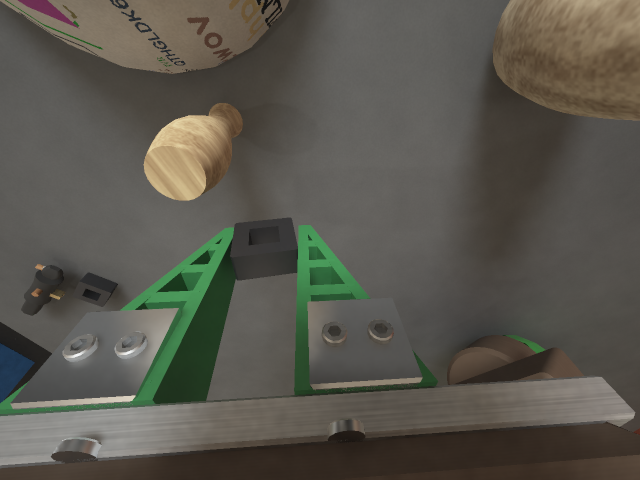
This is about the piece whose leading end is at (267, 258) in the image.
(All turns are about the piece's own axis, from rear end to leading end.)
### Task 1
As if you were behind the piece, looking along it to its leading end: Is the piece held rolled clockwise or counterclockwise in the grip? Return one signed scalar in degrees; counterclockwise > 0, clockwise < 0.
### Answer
8

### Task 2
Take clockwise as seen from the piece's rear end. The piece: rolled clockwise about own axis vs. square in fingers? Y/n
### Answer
no

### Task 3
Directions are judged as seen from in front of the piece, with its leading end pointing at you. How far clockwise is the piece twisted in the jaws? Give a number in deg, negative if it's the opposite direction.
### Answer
8
